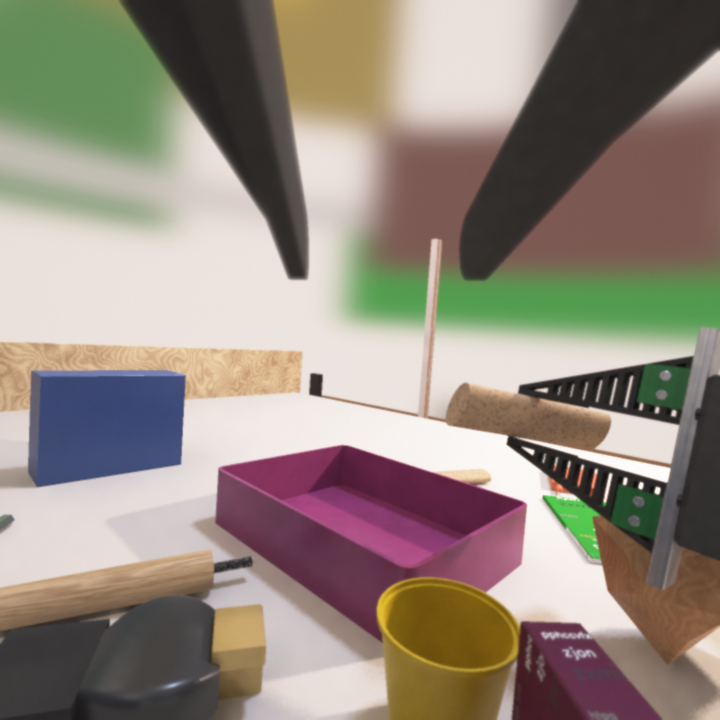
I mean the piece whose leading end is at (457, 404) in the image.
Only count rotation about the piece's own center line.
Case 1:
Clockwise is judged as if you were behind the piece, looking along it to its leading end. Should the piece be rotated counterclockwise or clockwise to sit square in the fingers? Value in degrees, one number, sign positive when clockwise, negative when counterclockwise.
24
